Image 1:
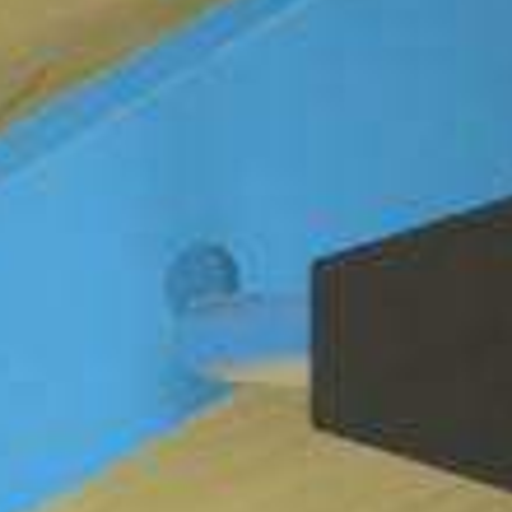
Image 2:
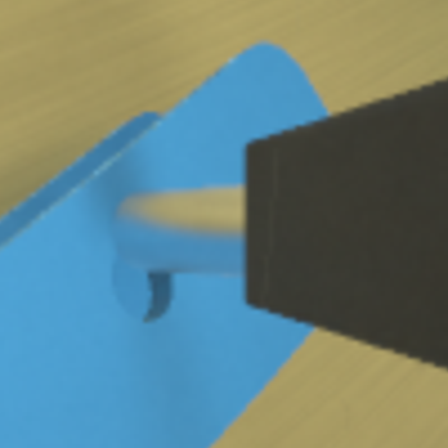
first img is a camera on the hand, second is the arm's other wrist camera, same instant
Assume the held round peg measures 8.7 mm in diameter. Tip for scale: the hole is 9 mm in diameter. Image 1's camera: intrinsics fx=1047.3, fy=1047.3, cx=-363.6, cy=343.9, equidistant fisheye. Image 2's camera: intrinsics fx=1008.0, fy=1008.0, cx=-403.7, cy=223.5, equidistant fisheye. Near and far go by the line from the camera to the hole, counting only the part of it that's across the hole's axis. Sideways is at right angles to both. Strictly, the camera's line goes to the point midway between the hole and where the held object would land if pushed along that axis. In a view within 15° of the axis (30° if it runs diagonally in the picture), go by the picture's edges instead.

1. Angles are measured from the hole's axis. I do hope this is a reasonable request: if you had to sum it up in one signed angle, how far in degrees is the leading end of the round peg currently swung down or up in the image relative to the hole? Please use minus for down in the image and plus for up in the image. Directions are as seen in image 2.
+12°
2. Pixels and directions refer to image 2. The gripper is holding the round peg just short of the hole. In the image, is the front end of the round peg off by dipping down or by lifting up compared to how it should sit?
up
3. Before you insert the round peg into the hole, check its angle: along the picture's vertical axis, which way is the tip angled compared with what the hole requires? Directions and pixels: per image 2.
Up
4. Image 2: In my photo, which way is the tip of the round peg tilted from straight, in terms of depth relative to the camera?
Away from the camera
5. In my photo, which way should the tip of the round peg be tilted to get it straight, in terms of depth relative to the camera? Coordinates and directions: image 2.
Toward the camera
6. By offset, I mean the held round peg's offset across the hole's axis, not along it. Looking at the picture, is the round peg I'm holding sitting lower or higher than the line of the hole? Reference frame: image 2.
higher
